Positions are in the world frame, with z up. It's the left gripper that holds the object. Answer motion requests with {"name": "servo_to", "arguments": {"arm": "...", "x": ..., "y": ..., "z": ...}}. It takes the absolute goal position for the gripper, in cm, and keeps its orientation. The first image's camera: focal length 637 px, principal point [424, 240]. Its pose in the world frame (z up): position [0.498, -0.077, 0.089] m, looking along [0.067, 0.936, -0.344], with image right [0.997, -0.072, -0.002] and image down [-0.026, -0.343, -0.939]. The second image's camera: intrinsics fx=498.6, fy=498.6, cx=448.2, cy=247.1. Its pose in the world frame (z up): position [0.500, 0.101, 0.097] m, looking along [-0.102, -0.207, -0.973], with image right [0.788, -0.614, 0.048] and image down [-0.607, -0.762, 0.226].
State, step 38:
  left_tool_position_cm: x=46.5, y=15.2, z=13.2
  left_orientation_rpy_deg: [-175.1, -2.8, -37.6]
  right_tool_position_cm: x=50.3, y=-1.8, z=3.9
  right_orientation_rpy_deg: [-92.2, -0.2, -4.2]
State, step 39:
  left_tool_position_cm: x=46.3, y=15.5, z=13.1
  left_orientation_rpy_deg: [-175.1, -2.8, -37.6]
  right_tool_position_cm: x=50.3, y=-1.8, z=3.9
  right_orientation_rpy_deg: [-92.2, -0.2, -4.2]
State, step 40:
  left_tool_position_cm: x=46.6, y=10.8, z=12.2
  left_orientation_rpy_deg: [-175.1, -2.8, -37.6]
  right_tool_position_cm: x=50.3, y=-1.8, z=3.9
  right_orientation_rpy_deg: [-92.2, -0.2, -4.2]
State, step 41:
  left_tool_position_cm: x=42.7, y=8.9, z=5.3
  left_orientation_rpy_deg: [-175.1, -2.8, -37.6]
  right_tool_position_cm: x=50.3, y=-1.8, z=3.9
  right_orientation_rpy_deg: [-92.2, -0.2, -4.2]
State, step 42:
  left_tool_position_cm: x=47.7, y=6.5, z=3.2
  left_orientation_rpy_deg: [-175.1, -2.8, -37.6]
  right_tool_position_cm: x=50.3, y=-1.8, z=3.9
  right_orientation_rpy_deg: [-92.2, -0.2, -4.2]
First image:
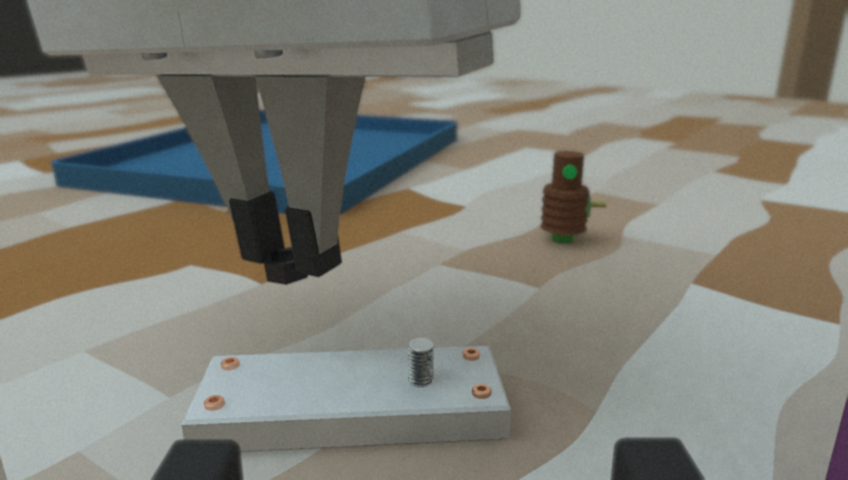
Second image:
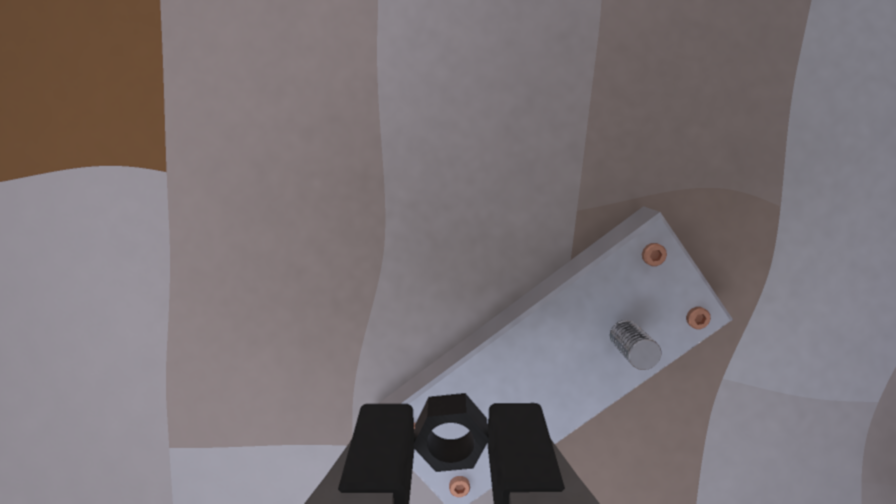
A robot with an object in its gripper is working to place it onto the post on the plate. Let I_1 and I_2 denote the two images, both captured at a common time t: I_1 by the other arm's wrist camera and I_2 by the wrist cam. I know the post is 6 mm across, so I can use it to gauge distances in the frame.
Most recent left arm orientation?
[-175.1, -2.8, -37.6]
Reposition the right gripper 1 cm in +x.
{"name": "servo_to", "arguments": {"arm": "right", "x": 51.3, "y": -1.8, "z": 3.9}}
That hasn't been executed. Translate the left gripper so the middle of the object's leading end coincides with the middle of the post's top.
{"name": "servo_to", "arguments": {"arm": "left", "x": 50.7, "y": 4.8, "z": 2.2}}
